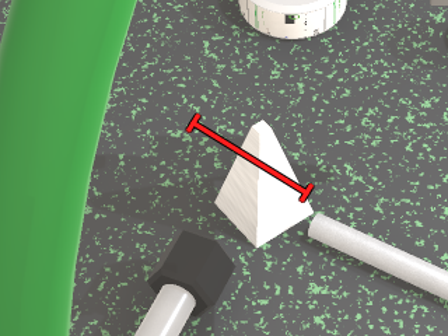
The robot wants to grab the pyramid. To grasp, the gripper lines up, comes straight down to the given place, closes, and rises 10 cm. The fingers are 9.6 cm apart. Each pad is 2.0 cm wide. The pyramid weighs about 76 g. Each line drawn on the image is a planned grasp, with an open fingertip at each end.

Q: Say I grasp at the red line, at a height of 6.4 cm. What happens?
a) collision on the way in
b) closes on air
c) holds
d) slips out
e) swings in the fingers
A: c
